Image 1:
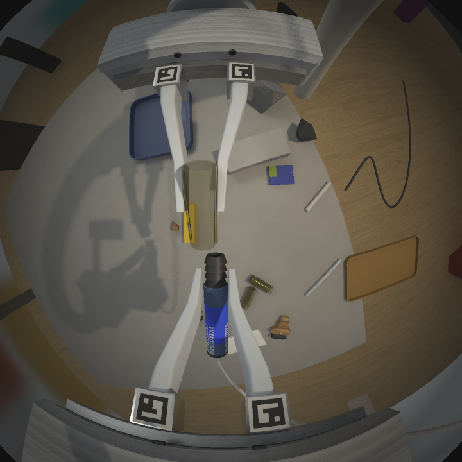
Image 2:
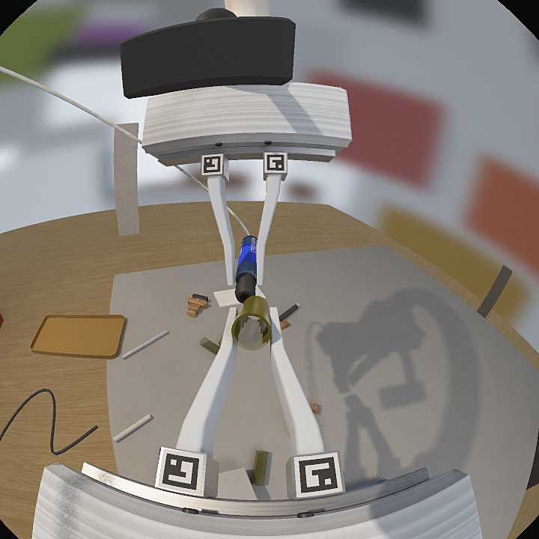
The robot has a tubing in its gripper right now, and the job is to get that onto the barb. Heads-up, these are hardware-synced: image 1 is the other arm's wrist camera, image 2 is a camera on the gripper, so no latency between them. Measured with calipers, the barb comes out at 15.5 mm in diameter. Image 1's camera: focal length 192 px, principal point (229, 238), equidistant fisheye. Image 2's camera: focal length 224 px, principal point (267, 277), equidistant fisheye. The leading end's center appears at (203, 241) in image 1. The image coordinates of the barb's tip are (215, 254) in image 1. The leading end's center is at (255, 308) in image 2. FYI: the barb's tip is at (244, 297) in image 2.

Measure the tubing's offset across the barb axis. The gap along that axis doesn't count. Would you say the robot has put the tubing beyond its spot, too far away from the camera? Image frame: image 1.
Yes
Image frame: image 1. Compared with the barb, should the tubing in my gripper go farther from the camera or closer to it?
It should go closer to the camera.
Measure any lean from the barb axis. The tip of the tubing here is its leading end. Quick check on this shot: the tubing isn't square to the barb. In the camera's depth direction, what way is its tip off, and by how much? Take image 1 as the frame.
Away from the camera, 30.9°
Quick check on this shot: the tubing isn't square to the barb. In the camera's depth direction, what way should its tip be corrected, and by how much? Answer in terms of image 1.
Toward the camera, 30.9°
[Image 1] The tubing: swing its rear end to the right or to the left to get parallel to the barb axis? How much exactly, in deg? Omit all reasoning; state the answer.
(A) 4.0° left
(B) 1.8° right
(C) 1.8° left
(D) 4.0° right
B
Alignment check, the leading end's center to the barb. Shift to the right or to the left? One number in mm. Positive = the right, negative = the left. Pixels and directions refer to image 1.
+7.8
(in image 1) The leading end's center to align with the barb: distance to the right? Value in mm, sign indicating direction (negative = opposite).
+7.8
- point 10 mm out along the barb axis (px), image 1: (215, 240)
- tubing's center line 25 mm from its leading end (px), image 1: (201, 210)
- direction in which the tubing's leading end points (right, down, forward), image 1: [-0.03, 0.74, 0.67]
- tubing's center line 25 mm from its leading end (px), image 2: (254, 317)
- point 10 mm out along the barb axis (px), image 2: (243, 307)
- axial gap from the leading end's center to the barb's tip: 8.9 mm
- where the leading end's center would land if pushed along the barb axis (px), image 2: (256, 300)
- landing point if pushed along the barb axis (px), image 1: (203, 253)
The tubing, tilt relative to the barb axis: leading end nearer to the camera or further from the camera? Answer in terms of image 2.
further
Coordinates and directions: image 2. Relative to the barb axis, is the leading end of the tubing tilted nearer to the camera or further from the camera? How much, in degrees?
30.8° further
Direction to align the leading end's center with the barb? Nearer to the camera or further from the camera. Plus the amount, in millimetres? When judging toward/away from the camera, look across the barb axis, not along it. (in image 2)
1.8 mm nearer
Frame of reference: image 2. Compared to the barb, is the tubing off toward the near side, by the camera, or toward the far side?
Toward the far side, 1.8 mm.
